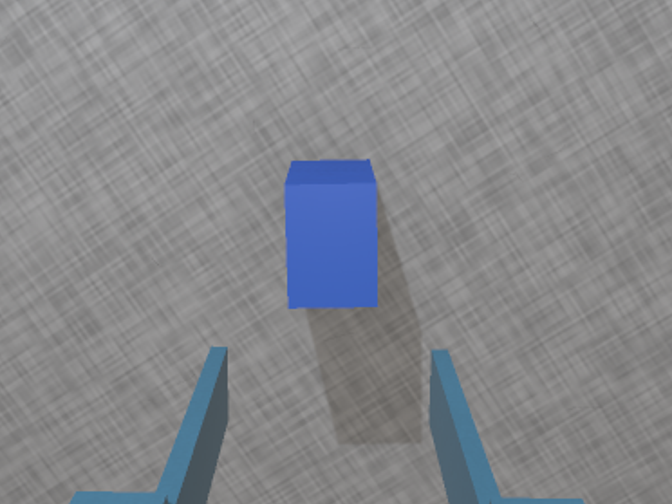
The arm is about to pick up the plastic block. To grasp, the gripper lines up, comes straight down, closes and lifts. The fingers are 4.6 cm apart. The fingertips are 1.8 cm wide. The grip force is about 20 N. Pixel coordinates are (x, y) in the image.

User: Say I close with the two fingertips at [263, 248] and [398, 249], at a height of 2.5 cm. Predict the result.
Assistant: It's held firmly, and lifts cleanly.
